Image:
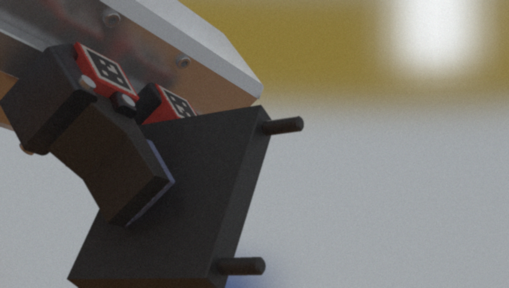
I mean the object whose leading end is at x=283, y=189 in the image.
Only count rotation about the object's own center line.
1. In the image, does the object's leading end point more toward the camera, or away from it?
toward
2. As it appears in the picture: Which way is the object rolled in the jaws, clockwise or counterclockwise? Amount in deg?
clockwise, 23°
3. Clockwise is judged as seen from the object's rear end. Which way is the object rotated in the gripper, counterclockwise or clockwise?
counterclockwise
